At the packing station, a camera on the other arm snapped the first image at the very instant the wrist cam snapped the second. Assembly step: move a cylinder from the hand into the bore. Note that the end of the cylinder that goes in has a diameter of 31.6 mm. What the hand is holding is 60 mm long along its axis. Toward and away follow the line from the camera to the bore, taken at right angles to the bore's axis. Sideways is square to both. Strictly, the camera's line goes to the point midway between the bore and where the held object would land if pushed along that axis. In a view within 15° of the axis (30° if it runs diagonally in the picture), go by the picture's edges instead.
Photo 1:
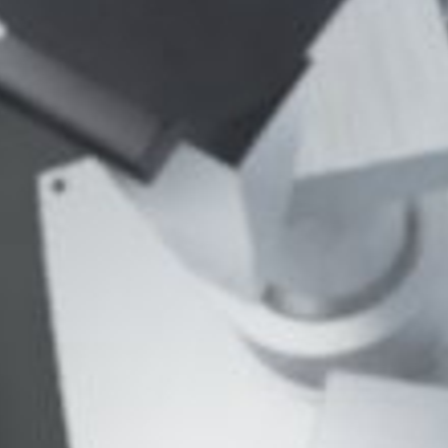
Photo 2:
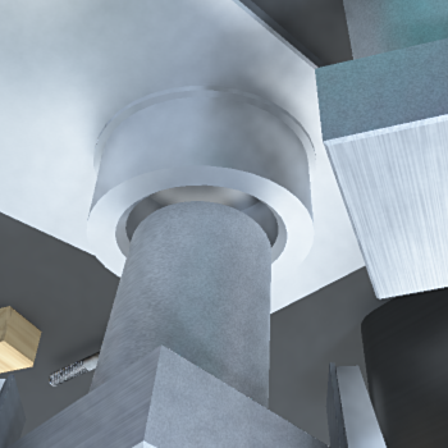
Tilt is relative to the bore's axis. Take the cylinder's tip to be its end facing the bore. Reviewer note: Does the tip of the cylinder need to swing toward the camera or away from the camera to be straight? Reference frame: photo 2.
The tip needs to swing 11° toward the camera.

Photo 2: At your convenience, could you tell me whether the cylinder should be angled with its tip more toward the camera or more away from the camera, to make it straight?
Toward

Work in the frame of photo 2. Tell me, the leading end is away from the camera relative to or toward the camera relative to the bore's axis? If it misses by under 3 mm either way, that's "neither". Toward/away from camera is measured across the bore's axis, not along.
neither

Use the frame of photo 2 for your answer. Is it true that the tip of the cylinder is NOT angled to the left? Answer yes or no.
yes
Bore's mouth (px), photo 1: [327, 232]
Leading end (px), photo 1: [323, 222]
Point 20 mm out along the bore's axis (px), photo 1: [305, 180]
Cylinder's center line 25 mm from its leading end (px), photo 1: [320, 161]
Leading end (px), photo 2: [201, 254]
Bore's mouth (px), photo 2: [202, 239]
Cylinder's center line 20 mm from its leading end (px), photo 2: [190, 328]
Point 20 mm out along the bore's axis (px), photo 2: [197, 320]
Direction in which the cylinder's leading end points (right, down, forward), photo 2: [-0.03, -0.54, 0.84]
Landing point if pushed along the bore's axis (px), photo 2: [202, 238]
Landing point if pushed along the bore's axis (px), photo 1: [327, 232]
